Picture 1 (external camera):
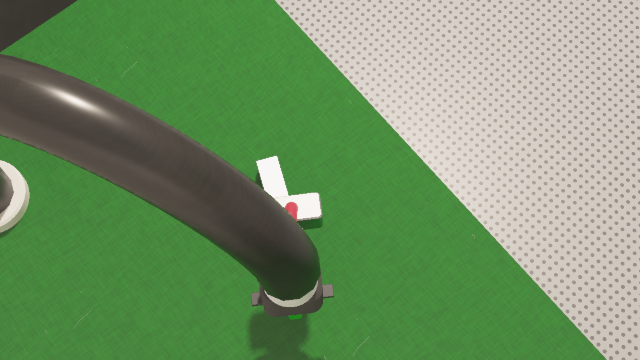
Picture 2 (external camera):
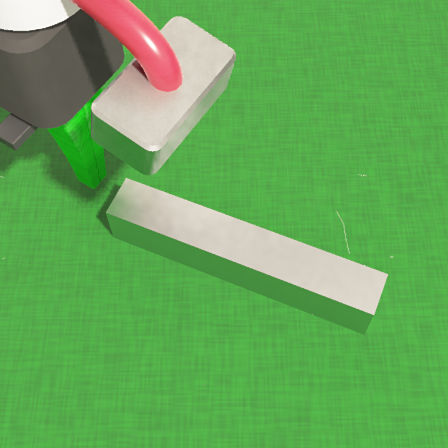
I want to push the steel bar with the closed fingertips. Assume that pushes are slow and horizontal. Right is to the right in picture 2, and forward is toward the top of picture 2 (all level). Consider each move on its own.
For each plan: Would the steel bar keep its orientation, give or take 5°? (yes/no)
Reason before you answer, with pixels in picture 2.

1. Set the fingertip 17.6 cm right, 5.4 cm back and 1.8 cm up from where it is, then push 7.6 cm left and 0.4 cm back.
Center of mass: (242, 254)
Path: (394, 241) to (258, 248)
Looking along the push, its line passes 0.1 cm left of the center of mass.
The fingertip meets that side 64° from head-on, so it slides along it, and the force ends up left of the center of mass.
That turns it clockwise.
Answer: no

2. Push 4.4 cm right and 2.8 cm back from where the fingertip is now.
Center of mass: (242, 254)
Path: (92, 178) to (161, 217)
Looking along the push, its line passes 0.1 cm right of the center of mass.
That leaves almost no lever to turn it.
Answer: yes

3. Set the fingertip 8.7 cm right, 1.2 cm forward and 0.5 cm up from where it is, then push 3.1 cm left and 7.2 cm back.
Center of mass: (242, 254)
Path: (232, 156) to (179, 261)
Looking along the push, its line passes 3.2 cm right of the center of mass.
Pushing on the right turns it counterclockwise.
Answer: no

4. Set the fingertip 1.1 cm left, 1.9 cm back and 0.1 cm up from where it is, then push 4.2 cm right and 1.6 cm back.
Center of mass: (242, 254)
Path: (72, 203) to (139, 226)
The line of the push goes through the center of mass.
That leaves almost no lever to turn it.
Answer: yes

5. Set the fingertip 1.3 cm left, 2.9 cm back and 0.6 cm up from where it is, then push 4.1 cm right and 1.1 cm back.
Center of mass: (242, 254)
Path: (65, 214) to (133, 230)
The line of the push goes through the center of mass.
That leaves almost no lever to turn it.
Answer: yes

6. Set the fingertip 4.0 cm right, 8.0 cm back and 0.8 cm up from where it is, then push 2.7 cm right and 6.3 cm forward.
Center of mass: (242, 254)
Path: (149, 291) to (200, 194)
Looking along the push, its line passes 3.9 cm left of the center of mass.
Pushing on the left turns it clockwise.
Answer: no
